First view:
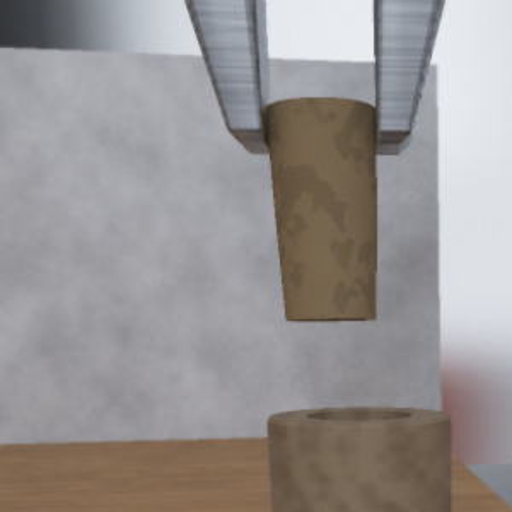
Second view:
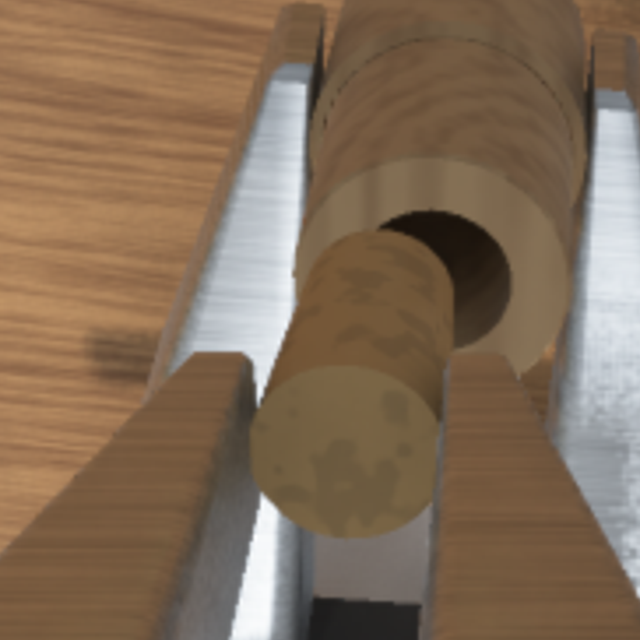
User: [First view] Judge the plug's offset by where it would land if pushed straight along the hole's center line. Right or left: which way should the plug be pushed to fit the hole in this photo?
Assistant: It should be pushed to the right.

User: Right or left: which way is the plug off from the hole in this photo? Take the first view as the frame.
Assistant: It's off to the left.

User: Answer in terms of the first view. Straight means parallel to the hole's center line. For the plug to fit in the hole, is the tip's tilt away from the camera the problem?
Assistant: No

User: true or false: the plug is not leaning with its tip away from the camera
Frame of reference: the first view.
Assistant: true

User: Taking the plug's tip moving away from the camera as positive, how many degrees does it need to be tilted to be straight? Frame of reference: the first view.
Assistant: 2°

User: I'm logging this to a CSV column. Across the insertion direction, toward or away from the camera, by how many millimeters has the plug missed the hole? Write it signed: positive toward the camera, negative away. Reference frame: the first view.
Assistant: -5.2

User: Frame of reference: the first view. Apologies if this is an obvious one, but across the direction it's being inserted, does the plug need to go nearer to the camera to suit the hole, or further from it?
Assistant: nearer
